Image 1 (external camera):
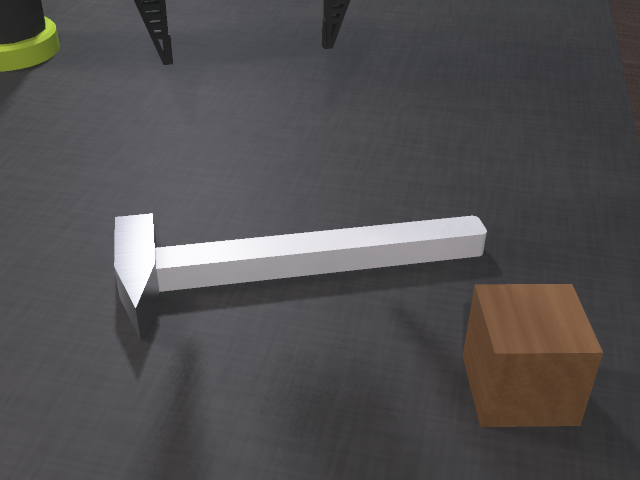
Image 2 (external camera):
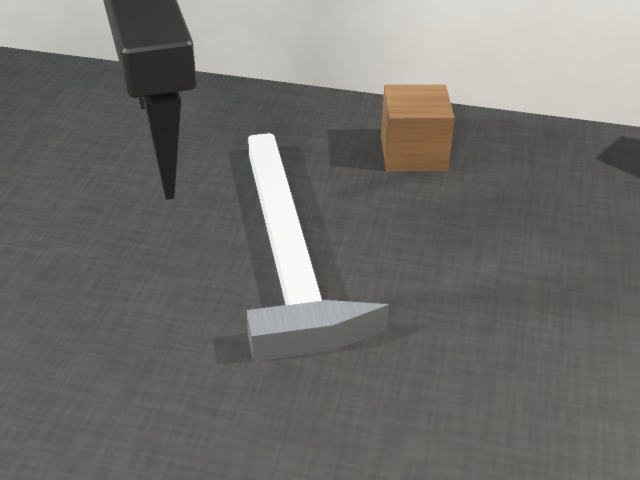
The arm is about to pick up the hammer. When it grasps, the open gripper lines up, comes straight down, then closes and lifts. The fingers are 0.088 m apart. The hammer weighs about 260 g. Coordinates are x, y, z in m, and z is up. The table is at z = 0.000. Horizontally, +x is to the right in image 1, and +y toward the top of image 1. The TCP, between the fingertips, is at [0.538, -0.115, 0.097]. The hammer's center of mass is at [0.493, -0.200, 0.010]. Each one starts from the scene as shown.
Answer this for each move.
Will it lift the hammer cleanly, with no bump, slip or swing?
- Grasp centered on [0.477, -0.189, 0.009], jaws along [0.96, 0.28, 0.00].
Yes
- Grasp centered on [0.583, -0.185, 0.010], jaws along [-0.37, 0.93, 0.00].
No
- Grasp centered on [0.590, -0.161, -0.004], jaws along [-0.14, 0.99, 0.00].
No
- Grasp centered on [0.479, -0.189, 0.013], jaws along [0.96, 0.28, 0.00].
Yes
